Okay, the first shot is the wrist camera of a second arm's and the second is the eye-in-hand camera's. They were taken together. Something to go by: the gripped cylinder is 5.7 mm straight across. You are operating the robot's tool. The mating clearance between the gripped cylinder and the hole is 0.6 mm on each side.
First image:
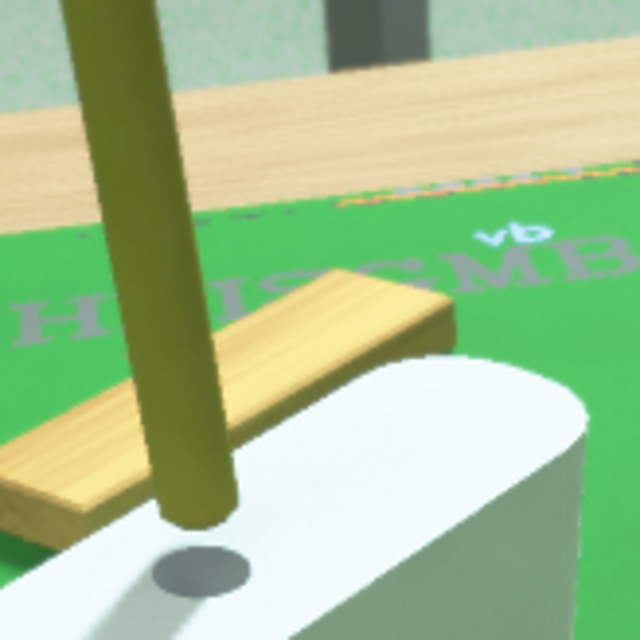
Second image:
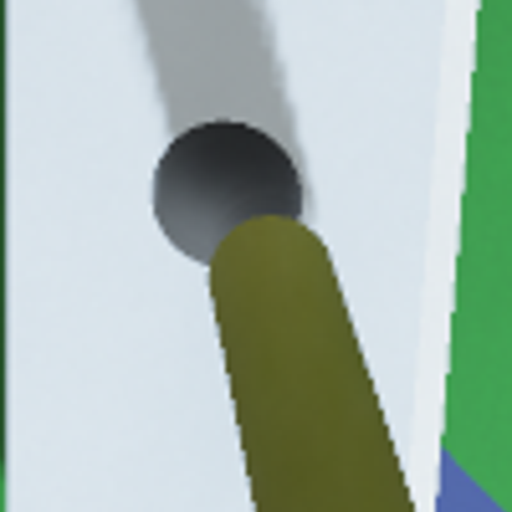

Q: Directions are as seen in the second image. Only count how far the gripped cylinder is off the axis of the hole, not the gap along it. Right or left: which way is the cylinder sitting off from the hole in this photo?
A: right

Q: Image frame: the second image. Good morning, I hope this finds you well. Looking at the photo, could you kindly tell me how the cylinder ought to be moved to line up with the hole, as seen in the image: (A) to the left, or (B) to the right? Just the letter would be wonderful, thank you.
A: A

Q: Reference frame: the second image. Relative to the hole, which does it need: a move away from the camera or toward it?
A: toward

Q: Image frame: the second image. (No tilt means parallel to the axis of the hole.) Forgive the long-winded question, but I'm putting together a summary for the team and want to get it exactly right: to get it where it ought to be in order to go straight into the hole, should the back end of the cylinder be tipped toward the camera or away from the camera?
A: Away

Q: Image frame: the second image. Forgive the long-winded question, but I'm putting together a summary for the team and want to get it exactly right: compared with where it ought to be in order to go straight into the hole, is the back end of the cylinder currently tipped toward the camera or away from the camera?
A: Toward

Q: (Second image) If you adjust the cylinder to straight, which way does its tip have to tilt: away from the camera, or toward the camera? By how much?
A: Toward the camera, 2 degrees

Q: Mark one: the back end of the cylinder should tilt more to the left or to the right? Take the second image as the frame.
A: left
